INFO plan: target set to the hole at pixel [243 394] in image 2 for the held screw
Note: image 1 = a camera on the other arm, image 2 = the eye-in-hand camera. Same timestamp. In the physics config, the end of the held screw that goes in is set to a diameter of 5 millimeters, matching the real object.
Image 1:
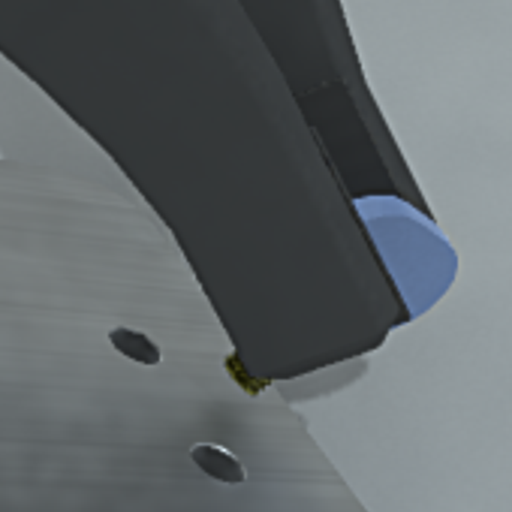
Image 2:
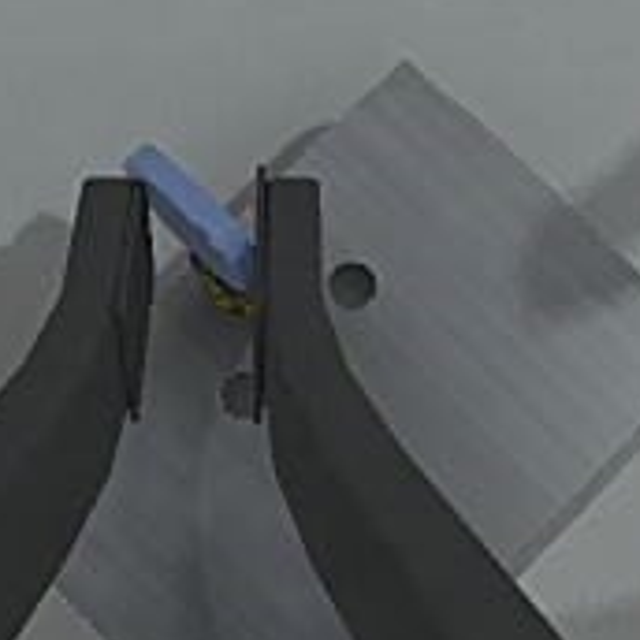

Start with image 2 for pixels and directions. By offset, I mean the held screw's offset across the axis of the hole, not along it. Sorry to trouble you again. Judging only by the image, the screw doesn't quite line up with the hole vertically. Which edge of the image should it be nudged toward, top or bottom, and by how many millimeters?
Bottom, 10.3 mm
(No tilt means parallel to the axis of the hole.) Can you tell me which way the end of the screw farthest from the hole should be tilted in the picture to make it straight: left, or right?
Right
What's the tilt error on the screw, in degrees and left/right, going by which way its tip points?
9° right
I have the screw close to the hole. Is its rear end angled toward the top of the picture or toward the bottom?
Top
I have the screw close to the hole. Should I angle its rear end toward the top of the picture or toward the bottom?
Bottom
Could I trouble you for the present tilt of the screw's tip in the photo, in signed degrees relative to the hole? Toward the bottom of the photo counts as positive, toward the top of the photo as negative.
+20°
